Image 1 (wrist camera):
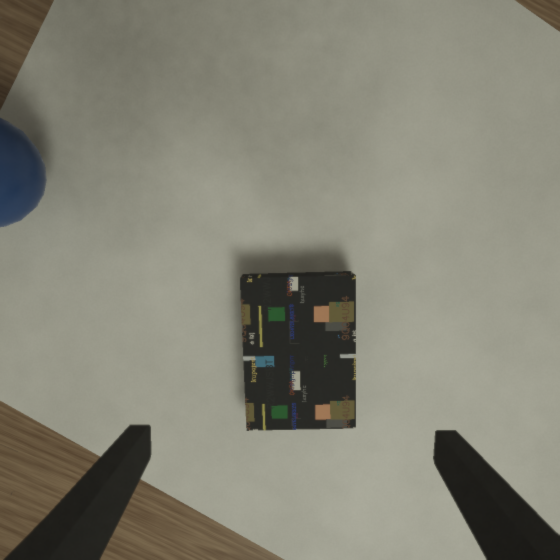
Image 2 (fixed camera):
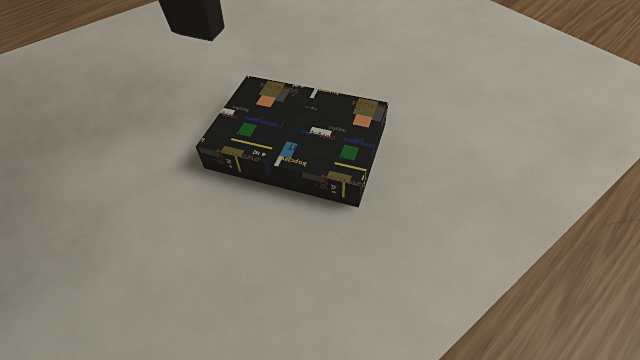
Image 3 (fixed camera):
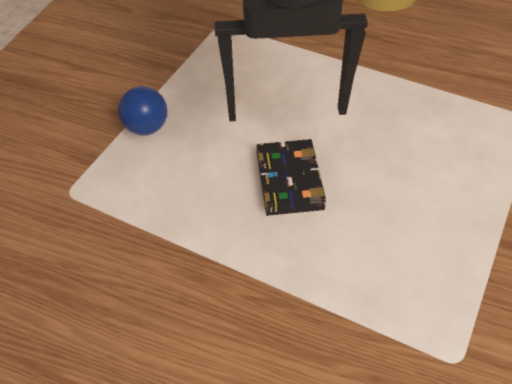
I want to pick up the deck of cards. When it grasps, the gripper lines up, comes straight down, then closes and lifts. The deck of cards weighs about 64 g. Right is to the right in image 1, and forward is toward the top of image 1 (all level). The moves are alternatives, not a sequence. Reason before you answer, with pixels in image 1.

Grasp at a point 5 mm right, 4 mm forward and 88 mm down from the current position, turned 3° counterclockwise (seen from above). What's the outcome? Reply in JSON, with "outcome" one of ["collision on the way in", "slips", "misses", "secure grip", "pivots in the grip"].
Open fingertips: [212, 350] and [385, 345]
Their height above the table: 9 mm
Way in: clear.
The fingers overlap it by 8 mm from their tips.
Width at the pads: 58 mm
Once gripped, the pads press on it head-on.
Weight: about 64 g
Center of mass: [298, 350], 1 mm horizontally from the middle of where it's gripped
The pads can hold that.
Answer: {"outcome": "secure grip"}

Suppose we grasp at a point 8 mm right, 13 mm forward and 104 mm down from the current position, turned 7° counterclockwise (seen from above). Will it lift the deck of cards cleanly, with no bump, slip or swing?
Open fingertips: [222, 331] and [384, 316]
Their height above the table: -7 mm
Way in: a finger hits the table at [386, 310].
Answer: No.

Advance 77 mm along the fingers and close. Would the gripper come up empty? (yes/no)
Open fingertips: [198, 360] and [380, 363]
Their height above the table: 20 mm
Way in: clear.
Between the pads: nothing. They close 3 mm short of it.
Answer: yes

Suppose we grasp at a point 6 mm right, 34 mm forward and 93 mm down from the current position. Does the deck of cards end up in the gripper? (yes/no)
Open fingertips: [214, 290] and [387, 292]
Their height above the table: 4 mm
Way in: clear.
The fingers overlap it by 12 mm from their tips.
Width at the pads: 58 mm
Once gripped, the pads press on it head-on.
Weight: about 64 g
Center of mass: [298, 350], 32 mm horizontally from the middle of where it's gripped
The pads can hold that.
Answer: yes

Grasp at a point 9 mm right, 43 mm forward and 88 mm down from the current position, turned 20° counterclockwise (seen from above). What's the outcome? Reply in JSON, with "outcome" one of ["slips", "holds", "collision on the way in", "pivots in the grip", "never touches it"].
Open fingertips: [223, 303] and [391, 245]
Their height above the table: 9 mm
Way in: clear.
The fingers overlap it by 8 mm from their tips.
They meet a corner or a slope.
That's too steep for friction to hold.
Answer: {"outcome": "slips"}
